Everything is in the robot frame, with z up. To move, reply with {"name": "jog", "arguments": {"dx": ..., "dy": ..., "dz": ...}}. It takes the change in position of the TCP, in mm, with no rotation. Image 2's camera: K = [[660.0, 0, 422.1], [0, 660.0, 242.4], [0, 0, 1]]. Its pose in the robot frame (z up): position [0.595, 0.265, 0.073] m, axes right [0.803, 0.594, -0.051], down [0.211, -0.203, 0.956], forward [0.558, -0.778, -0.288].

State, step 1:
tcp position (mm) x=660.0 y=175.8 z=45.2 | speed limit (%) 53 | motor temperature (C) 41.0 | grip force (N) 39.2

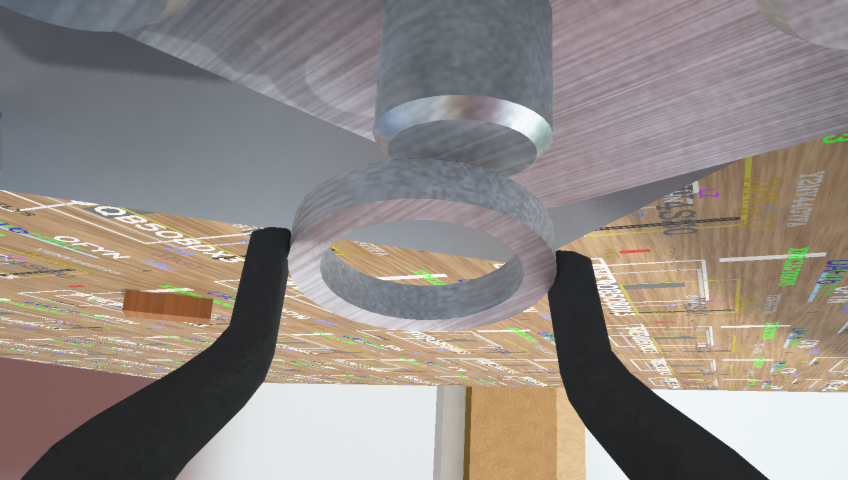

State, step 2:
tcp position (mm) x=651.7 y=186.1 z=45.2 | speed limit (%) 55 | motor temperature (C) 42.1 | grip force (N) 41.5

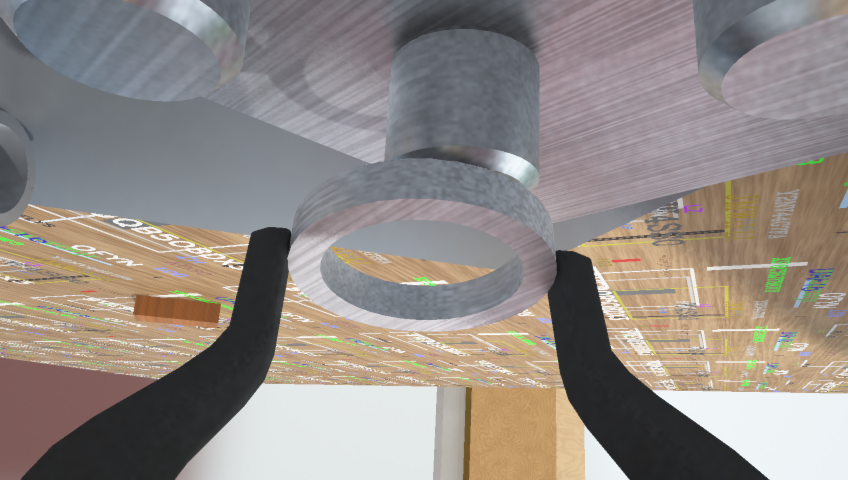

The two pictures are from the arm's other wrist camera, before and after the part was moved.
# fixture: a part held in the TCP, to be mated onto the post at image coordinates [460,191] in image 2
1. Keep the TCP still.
{"name": "jog", "arguments": {"dx": 0.0, "dy": 0.0, "dz": 0.0}}
